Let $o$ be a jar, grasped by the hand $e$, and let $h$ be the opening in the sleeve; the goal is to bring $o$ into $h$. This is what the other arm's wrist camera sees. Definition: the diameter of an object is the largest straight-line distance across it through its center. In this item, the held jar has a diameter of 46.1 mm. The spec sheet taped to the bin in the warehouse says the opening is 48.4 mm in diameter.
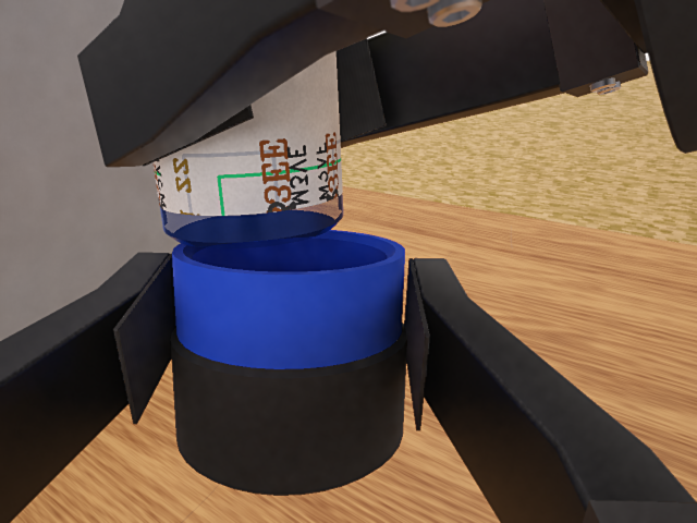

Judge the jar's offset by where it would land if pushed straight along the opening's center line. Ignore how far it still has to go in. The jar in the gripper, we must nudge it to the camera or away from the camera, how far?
To the camera, 8.1 mm.
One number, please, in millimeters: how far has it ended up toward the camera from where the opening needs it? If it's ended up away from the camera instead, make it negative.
-8.1 mm
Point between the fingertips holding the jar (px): (213, 117)
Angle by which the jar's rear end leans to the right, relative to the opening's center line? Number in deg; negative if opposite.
-4
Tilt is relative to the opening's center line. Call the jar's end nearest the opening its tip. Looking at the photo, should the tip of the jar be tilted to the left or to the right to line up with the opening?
To the left.
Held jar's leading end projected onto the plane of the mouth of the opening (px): (256, 241)
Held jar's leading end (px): (256, 226)
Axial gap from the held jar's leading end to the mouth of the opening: 3.9 mm
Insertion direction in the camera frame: [-0.02, 0.97, 0.22]
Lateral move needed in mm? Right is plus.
8.9 mm
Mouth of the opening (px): (291, 246)
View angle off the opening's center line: 79°
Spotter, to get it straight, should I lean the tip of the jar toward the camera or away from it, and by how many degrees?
Toward the camera, 4°
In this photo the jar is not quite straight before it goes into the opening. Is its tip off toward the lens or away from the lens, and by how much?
Away from the lens, 4°
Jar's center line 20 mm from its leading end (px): (248, 149)
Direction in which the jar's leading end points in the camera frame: [0.05, 0.95, 0.30]
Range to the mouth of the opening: 13.4 cm
